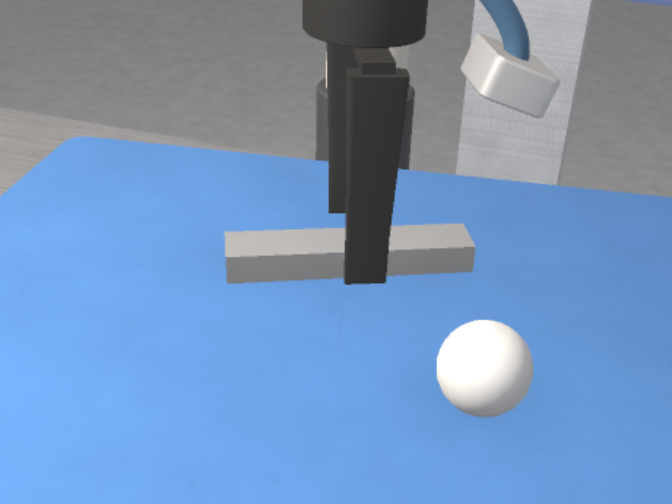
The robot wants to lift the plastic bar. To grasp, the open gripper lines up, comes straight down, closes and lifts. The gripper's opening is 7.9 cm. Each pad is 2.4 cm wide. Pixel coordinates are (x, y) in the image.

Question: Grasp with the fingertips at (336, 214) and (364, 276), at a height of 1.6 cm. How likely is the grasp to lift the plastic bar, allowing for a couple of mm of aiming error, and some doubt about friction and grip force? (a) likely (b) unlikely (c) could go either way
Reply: c
